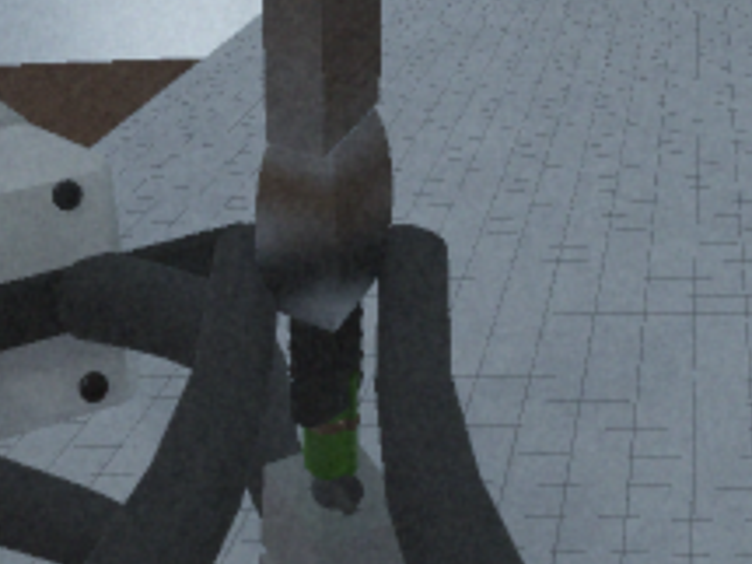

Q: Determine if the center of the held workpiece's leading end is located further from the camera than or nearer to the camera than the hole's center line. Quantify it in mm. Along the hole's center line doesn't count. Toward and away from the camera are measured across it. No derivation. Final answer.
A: 1.6 mm further
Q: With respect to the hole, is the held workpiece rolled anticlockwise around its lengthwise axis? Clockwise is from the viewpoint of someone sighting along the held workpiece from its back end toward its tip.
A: yes
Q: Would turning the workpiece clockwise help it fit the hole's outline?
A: Yes.
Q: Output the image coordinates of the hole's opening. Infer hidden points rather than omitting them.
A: (337, 489)
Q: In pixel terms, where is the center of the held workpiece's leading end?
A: (327, 462)
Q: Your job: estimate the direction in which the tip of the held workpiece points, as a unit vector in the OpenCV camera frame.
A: [0.00, 0.92, 0.40]
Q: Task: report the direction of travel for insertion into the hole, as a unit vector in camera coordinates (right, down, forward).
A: [-0.07, 0.92, 0.40]
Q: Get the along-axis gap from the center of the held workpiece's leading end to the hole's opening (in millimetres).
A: 1.5
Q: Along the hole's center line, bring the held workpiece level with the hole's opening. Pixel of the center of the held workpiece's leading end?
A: (326, 475)
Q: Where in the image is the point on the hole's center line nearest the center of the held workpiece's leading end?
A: (338, 476)
